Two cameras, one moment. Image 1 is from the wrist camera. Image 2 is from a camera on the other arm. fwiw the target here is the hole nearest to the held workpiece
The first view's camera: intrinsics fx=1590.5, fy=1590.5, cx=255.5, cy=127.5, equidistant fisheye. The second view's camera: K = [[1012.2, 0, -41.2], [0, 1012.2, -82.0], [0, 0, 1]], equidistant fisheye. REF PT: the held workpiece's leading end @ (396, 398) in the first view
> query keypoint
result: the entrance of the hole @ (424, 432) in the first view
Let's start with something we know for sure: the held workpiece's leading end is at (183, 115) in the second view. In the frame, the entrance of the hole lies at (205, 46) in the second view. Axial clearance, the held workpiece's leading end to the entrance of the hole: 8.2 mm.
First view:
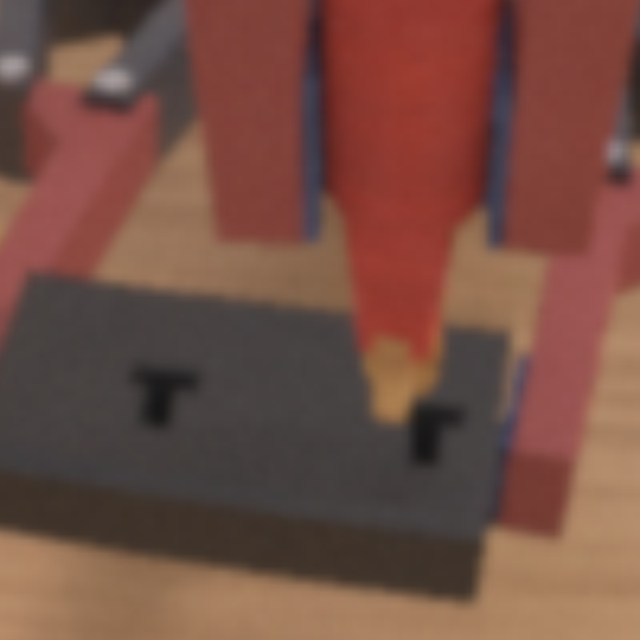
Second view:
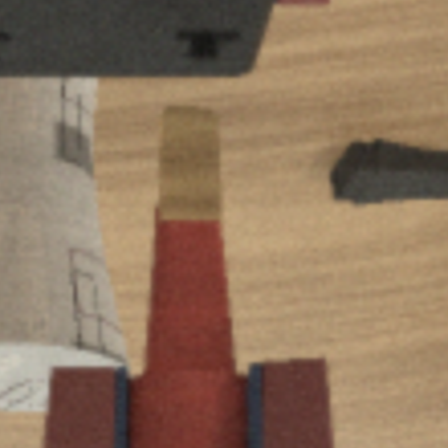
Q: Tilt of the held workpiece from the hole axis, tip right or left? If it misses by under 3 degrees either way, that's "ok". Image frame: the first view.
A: ok
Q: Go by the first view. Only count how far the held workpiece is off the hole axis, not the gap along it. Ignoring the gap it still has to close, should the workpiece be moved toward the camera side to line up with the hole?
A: No
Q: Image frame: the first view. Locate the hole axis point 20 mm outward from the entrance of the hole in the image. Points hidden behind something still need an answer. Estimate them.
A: (432, 313)
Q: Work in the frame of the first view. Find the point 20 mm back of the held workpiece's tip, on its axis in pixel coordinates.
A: (401, 268)
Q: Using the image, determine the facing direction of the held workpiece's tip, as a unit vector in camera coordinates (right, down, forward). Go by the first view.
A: [0.05, 0.69, 0.73]
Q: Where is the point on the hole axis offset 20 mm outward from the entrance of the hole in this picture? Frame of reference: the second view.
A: (212, 205)
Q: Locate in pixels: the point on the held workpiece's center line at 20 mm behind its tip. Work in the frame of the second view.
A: (188, 279)
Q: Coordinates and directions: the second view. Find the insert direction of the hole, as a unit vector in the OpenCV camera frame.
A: [0.07, -0.83, 0.56]
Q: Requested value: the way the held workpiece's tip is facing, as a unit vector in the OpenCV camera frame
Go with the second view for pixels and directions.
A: [0.07, -0.83, 0.56]
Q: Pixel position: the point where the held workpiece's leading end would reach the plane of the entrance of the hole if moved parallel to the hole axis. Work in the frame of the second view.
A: (181, 53)
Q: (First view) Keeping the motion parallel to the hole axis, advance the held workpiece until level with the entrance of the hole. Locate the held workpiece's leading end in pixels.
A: (394, 444)
